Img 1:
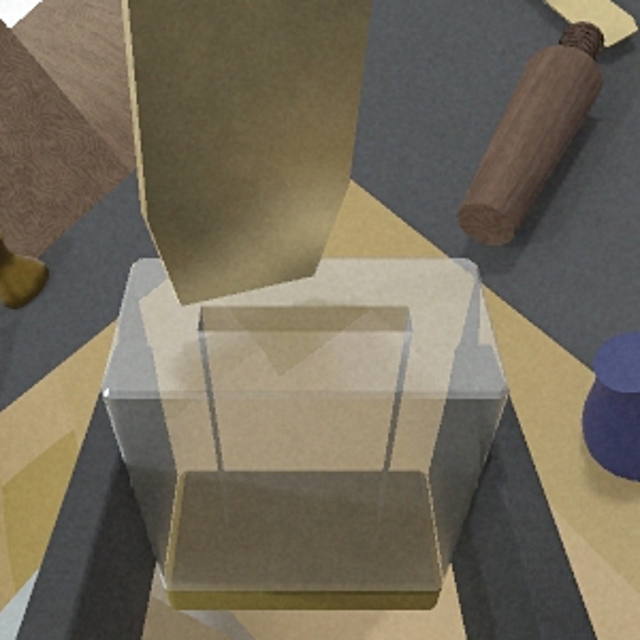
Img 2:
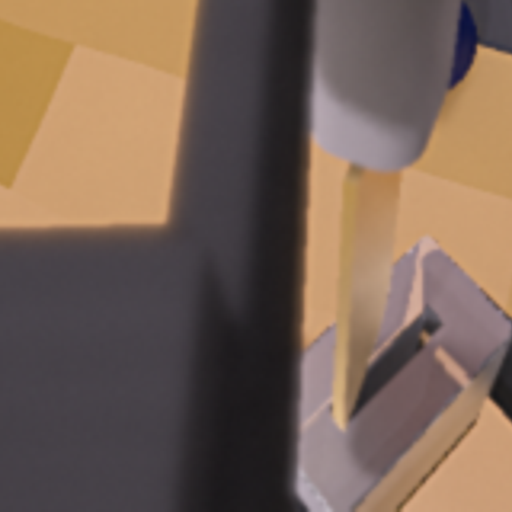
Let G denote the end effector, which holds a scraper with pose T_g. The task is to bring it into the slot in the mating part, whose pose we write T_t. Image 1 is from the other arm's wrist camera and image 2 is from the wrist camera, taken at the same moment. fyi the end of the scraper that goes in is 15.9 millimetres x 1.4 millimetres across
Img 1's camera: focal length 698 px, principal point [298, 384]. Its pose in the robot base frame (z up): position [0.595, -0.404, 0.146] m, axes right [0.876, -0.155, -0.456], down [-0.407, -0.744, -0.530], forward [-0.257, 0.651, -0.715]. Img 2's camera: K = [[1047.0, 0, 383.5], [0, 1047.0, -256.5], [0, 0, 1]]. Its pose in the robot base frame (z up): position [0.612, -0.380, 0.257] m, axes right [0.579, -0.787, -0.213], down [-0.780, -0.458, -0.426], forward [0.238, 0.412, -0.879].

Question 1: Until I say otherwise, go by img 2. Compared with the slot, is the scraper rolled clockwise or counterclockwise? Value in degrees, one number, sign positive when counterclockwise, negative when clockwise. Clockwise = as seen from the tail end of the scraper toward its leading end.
27
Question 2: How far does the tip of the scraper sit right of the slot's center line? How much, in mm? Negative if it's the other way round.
-3.1
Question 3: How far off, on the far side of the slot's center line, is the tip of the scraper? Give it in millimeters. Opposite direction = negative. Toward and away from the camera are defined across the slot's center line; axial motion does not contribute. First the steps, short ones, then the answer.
Img 2: leading end at [359, 380], slot at [388, 364]
Img 1: leading end at [248, 288], slot at [304, 318]
Let g be the gap along the axis, d the offset away from img 2's camera, and s the offset to the right in img 2
s ≈ -3.1 mm
In img 2 it looks -2.5 mm out along the axis: 0.31 g + 0.95 d + 0.03 s = -2.5
In img 1 it looks 2.4 mm out along the axis: 0.73 g + 0.4 d - 0.55 s = 2.4
Solving: g = 2.8 mm, d = -3.5 mm
Answer: -3.5
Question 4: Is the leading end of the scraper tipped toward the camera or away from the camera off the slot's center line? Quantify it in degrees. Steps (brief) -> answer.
Leading end at [359, 380]
50 mm back along its center line: [378, 134]
If it were straight, that would be at [391, 195]
The difference has a component of 58.1 px away from the camera
At about 10.26 px/mm, that's 58.1 / 10.26 = 5.7 mm
Its tail end leans asin(5.7 / 50) = 7° that way, so its leading end points toward the camera
Answer: 7° toward
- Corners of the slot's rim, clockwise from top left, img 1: [200, 306], [408, 306], [412, 331], [197, 331]
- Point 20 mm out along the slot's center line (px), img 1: [307, 81]
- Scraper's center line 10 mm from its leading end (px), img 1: [250, 172]
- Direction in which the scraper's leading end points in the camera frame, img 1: [-0.07, 0.74, 0.67]
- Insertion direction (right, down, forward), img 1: [0.00, 0.66, 0.75]
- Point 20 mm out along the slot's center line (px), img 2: [401, 303]
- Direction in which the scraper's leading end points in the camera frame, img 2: [-0.05, 0.82, 0.57]
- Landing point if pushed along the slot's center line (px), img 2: [358, 387]
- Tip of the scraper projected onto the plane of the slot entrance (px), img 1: [250, 314]
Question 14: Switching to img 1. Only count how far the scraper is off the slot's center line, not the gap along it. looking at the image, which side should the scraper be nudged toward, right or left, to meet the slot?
right
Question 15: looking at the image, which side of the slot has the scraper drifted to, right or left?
left
